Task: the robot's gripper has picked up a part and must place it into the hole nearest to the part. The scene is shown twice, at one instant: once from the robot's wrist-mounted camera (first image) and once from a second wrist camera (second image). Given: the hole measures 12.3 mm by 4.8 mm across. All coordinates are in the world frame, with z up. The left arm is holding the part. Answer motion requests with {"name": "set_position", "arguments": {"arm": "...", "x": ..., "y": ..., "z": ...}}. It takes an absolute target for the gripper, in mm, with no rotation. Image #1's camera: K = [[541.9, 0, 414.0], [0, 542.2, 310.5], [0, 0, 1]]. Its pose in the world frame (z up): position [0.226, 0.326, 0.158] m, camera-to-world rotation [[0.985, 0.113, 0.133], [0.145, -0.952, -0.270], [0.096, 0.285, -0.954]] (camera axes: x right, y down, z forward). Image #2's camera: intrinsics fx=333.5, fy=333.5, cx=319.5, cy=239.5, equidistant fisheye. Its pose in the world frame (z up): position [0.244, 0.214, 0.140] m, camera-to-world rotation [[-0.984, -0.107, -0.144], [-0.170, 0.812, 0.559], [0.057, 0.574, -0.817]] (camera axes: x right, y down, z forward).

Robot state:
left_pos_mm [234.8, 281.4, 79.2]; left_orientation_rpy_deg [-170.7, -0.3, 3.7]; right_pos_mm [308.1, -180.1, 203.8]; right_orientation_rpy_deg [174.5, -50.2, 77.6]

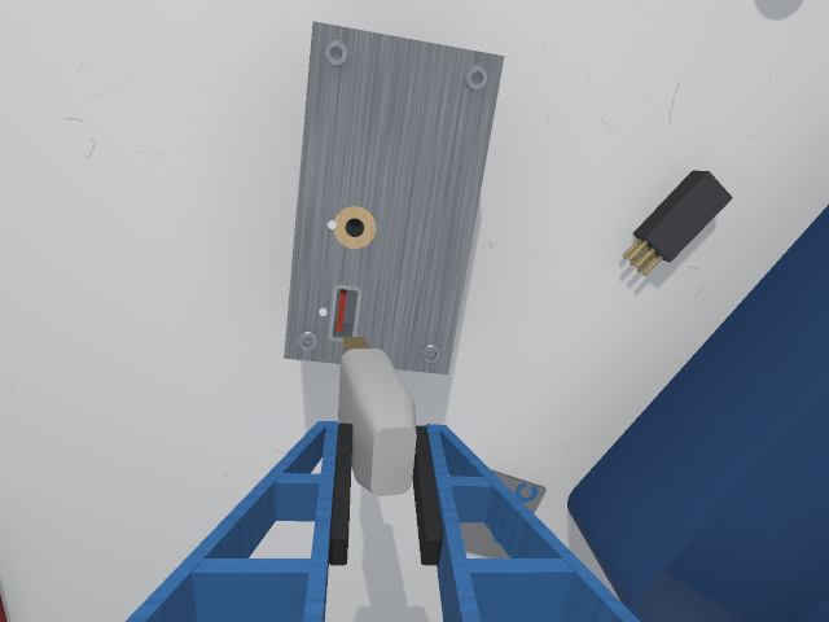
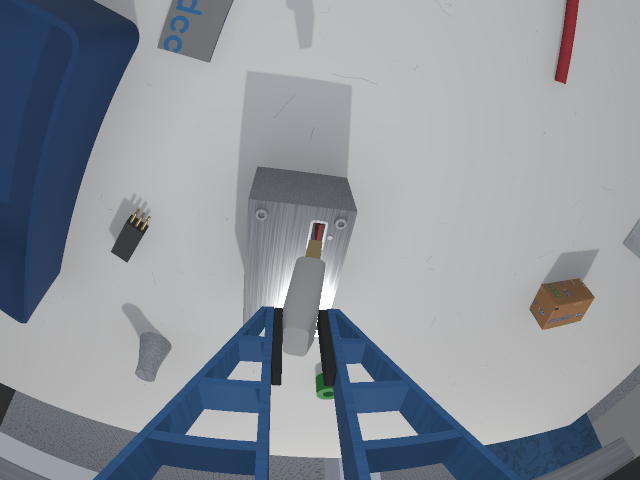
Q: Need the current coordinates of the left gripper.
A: [234.8, 281.4, 79.2]
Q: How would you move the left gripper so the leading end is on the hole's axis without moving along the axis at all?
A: {"name": "set_position", "arguments": {"arm": "left", "x": 232.1, "y": 286.3, "z": 79.2}}
